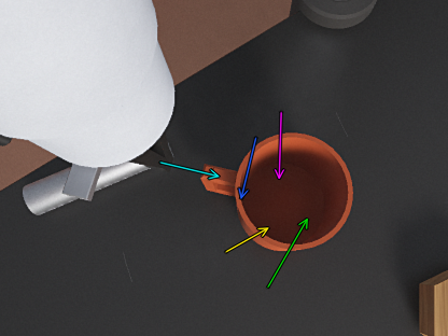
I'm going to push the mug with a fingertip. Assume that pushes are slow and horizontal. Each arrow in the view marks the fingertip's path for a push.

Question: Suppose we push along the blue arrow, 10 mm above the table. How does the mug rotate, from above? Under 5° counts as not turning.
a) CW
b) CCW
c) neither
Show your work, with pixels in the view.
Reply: The push goes from [255, 137] to [241, 197].
In the view, it goes mostly down.
The center of mass is at [279, 197]. Projected to the push's height, it's at [276, 201].
The push's line passes left of the center of mass.
Pushing down, left of the center of mass, turns it counterclockwise.
Answer: b
